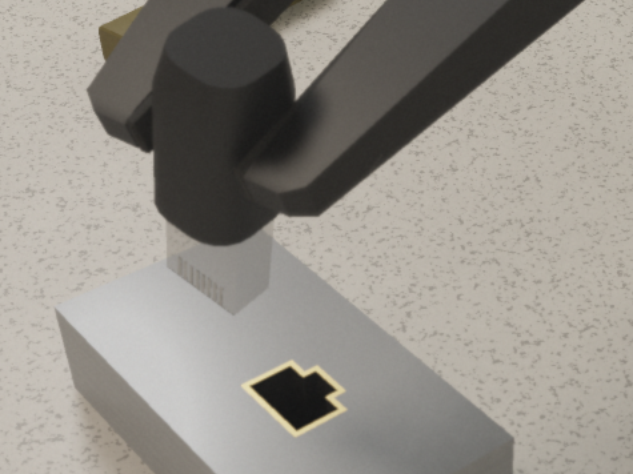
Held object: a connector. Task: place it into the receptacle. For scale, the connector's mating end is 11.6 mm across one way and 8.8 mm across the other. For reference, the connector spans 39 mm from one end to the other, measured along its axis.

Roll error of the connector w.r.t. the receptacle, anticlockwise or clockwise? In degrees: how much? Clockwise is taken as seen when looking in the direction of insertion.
15 degrees anticlockwise
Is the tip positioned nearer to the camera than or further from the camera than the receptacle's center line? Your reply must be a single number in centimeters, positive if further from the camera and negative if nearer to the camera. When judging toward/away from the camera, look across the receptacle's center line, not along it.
-0.06
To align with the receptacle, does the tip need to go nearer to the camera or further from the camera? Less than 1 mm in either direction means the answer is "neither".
neither
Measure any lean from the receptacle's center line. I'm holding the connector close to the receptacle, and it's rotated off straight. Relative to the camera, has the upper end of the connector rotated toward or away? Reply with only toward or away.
toward
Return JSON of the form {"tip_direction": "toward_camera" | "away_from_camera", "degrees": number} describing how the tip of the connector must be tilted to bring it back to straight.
{"tip_direction": "toward_camera", "degrees": 14}
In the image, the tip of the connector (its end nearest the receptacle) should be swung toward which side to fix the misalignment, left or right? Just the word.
right
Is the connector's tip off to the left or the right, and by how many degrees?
The left, 7°
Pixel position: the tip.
(217, 278)
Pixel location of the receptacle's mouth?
(293, 397)
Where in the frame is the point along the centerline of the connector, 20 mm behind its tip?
(221, 171)
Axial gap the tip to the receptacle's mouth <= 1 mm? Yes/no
No
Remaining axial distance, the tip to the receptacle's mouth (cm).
2.32 cm
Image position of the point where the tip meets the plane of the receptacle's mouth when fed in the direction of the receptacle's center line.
(237, 407)
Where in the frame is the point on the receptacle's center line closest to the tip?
(279, 269)
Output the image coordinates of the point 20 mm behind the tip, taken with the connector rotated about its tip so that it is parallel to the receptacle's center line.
(198, 147)
